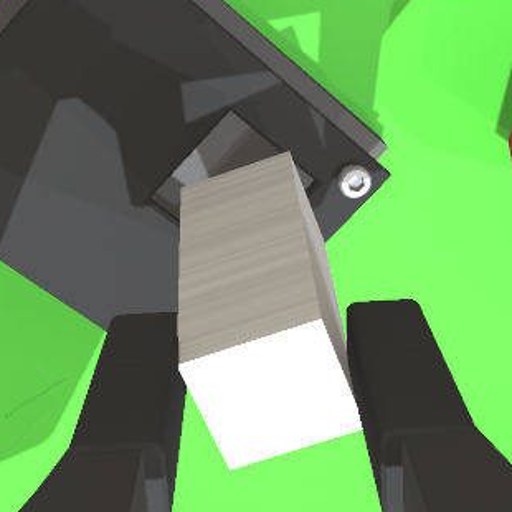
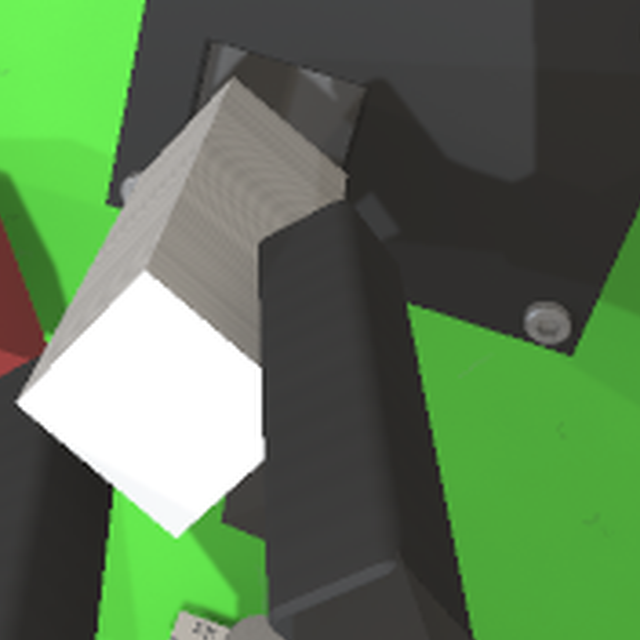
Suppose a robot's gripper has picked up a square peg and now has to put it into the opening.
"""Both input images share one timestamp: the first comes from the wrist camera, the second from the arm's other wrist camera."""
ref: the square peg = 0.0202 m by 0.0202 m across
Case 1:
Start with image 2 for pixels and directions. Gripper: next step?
Swing the square peg's tail end 8.6° away from the camera, pivoting on its leading end. Turn it 26.5° counterclockwise, as seen from its tail end. Shift the square peg 2 mm right and 1 mm towards the camera. Then guide it straight in.
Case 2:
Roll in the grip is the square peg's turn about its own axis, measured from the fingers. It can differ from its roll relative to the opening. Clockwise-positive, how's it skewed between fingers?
-16.8°
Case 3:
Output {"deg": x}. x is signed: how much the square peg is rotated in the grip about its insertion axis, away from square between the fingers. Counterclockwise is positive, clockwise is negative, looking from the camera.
{"deg": 16.8}
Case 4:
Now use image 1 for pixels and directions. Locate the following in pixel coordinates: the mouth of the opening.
(234, 192)
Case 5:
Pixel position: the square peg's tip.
(254, 216)
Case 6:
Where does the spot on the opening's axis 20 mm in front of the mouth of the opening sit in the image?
(253, 239)
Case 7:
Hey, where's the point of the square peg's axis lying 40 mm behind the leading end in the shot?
(269, 357)
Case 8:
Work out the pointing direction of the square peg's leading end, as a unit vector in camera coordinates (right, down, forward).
[-0.05, -0.46, 0.88]
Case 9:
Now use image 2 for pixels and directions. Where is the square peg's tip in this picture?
(241, 175)
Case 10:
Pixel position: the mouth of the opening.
(269, 133)
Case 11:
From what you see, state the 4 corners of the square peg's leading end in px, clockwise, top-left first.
(232, 76), (346, 174), (250, 269), (140, 175)
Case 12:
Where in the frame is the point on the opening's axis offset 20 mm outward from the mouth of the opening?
(239, 215)
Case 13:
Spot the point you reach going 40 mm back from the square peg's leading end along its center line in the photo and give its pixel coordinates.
(180, 353)
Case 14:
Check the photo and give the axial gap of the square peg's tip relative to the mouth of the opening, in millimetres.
10 mm
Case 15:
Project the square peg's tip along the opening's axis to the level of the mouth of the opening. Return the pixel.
(256, 135)
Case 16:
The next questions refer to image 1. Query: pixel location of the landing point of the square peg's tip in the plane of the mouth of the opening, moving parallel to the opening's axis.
(244, 193)
